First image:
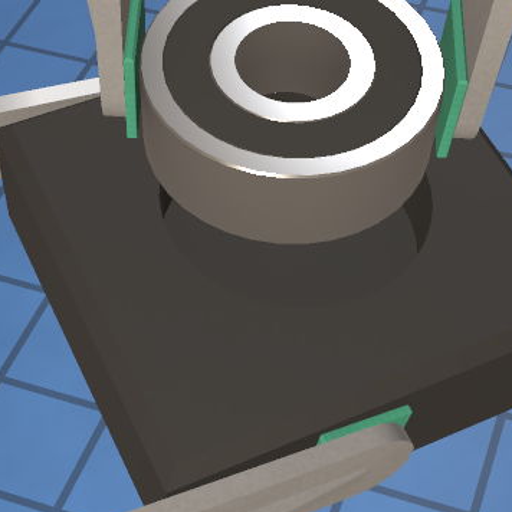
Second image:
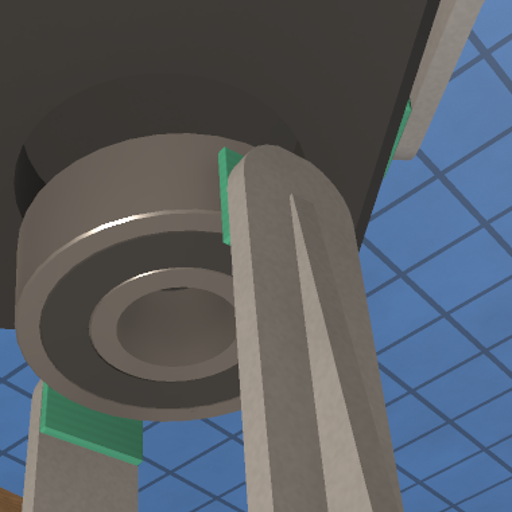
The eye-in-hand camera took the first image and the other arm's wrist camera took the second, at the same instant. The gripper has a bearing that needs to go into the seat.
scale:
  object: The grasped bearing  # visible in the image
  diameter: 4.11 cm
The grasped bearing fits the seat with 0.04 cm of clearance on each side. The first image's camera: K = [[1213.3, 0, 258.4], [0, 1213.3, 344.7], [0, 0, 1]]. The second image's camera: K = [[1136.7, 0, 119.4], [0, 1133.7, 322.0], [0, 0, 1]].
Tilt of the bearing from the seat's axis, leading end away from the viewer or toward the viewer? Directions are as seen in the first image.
toward
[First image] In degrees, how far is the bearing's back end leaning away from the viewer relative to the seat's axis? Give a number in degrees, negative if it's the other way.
2.1
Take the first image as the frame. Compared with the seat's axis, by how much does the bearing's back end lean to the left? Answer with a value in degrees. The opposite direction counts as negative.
1.7
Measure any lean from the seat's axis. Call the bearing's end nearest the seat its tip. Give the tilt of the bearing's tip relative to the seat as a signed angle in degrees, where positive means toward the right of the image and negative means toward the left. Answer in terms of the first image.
+1.7°
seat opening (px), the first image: (296, 192)
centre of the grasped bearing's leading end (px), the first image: (287, 130)
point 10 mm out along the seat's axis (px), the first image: (302, 150)
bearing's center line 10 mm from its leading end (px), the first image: (291, 79)
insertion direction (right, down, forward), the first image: [-0.06, 0.52, 0.85]
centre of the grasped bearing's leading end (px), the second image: (171, 251)
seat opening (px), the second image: (160, 191)
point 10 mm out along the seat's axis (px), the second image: (161, 241)
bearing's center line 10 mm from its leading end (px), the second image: (176, 308)
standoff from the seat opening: 14 mm
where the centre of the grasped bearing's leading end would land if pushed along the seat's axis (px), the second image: (170, 180)
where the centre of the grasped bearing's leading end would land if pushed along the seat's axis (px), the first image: (279, 192)
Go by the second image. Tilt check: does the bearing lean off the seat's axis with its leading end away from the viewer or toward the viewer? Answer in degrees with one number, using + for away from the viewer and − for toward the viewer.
0.0
